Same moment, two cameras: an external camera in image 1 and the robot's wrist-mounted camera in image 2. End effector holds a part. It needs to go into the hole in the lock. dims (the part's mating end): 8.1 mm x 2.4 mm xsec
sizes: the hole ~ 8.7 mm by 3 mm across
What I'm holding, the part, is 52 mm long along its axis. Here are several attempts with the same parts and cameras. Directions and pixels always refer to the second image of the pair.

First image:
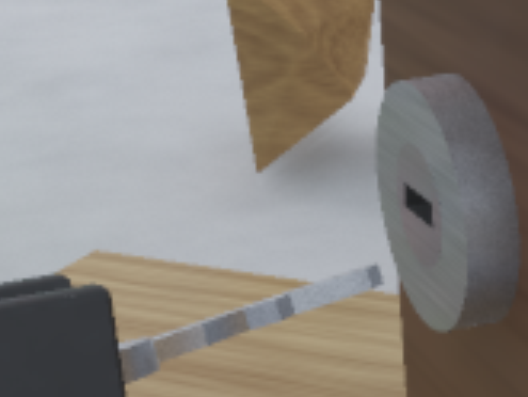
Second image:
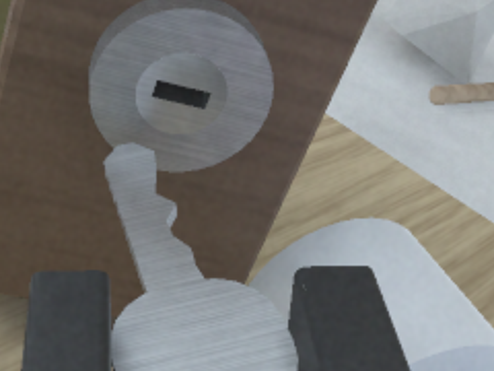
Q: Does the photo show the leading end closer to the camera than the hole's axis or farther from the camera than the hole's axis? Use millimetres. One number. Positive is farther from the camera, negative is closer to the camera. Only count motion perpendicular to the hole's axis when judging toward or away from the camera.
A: 6.5
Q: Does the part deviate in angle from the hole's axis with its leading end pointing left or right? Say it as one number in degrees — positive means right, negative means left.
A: -10
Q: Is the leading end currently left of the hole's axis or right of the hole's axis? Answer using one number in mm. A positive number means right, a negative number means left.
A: -9.5
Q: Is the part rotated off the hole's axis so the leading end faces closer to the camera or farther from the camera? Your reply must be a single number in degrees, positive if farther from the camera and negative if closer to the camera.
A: -8
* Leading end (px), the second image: [125, 150]
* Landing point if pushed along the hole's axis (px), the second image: [124, 138]
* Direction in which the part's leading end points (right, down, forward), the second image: [-0.21, -0.63, 0.75]

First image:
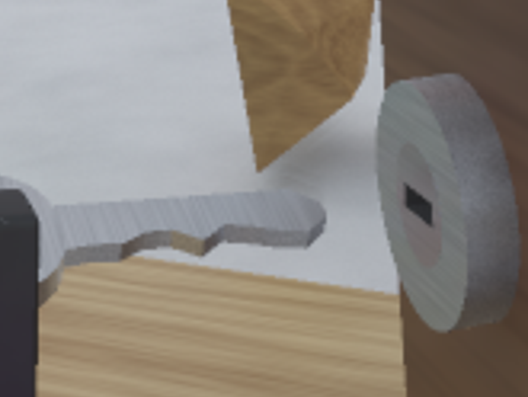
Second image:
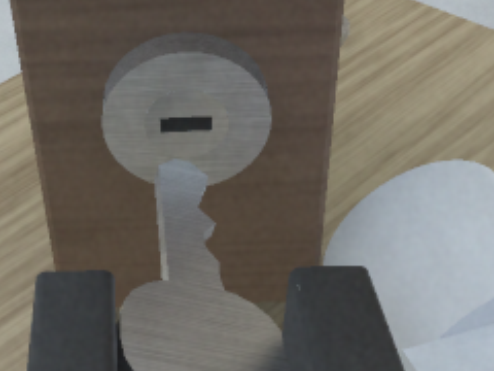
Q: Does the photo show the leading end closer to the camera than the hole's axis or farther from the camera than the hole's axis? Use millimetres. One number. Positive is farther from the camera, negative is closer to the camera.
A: 0.0
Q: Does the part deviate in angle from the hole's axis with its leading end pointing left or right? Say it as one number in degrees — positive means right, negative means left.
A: -2
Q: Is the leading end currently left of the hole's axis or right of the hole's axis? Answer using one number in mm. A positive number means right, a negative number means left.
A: -1.3
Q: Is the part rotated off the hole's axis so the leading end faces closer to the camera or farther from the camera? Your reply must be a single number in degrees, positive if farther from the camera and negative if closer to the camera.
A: 6
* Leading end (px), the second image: [180, 166]
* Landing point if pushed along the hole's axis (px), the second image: [178, 124]
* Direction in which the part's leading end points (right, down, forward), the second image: [0.00, -0.56, 0.83]

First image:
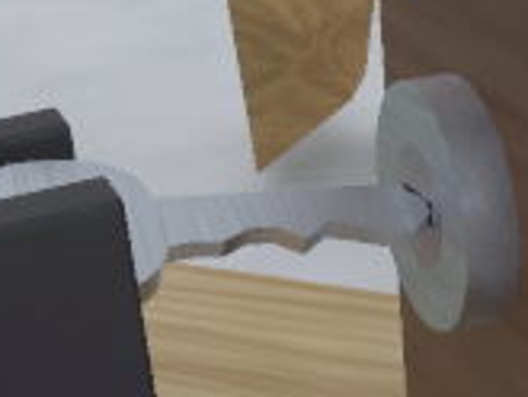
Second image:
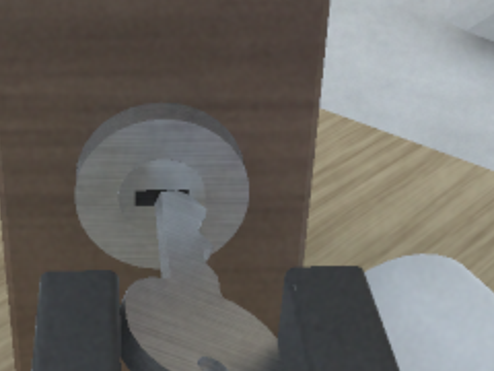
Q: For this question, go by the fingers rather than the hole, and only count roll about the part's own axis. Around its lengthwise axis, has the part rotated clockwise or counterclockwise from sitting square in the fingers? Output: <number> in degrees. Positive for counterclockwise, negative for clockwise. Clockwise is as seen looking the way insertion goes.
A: -24
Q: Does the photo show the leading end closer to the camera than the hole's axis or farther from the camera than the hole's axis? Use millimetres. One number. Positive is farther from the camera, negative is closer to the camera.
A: 0.4
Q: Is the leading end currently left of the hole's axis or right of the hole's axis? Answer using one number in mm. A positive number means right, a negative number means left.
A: 2.8
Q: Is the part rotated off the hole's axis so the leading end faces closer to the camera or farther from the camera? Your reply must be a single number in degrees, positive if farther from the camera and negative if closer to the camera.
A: 5
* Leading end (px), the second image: [179, 198]
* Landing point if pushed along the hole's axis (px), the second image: [179, 197]
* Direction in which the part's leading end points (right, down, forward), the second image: [0.00, -0.41, 0.91]

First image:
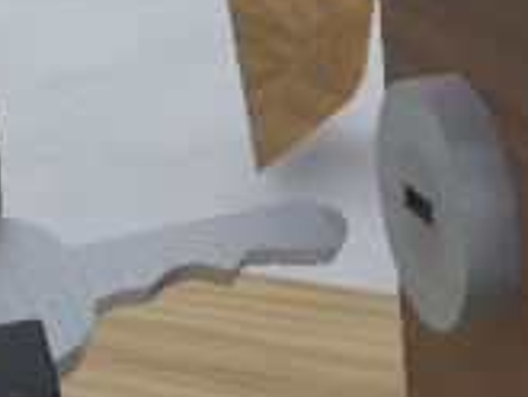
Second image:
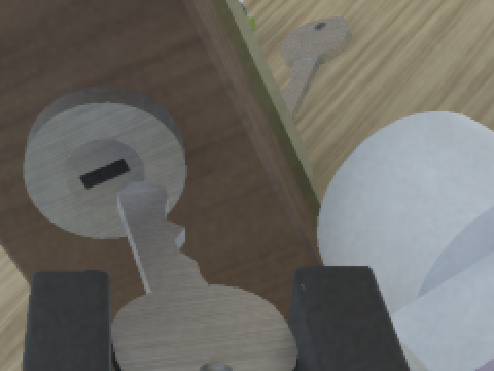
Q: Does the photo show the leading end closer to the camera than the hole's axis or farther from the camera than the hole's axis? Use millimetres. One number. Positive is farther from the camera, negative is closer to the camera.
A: -4.6
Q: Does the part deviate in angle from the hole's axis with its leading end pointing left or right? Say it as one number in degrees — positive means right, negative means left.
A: -9
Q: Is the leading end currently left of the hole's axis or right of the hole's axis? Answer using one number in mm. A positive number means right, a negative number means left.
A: 5.7
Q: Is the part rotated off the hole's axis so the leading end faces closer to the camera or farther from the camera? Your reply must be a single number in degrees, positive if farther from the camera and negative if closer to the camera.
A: 5
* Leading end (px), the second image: [139, 188]
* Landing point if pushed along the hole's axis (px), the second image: [137, 150]
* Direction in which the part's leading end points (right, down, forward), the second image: [-0.16, -0.46, 0.87]
